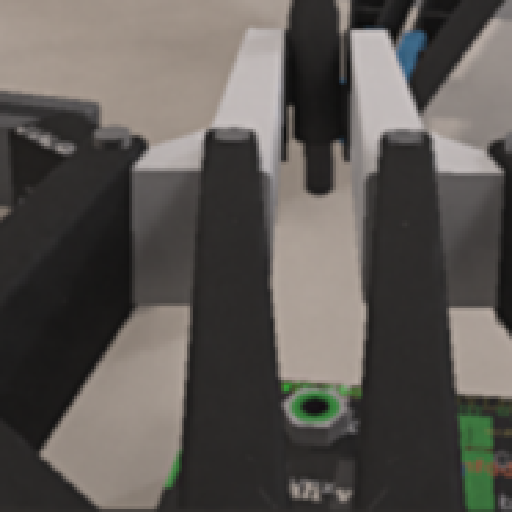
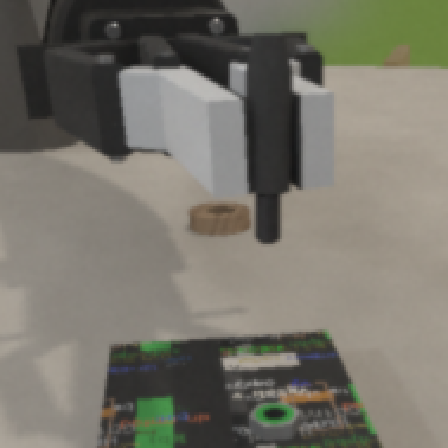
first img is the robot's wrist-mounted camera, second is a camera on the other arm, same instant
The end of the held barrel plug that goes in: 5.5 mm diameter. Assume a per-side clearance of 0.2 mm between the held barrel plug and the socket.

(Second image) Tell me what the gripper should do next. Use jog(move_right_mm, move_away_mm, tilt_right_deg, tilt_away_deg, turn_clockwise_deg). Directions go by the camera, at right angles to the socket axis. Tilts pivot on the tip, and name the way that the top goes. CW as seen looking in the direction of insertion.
jog(0.8, 1.4, -1, -1, 0)
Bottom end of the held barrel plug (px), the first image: [319, 191]
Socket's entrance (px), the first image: [314, 406]
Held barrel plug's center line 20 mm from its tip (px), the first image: [316, 88]
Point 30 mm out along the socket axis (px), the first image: [313, 261]
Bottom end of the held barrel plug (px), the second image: [267, 241]
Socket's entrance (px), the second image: [274, 413]
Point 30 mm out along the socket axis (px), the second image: [272, 297]
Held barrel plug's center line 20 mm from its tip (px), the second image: [268, 144]
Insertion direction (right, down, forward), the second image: [0.00, 0.89, 0.46]
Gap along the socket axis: 43.3 mm
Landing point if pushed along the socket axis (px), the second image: [271, 416]
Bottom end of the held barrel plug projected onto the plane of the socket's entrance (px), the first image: [321, 402]
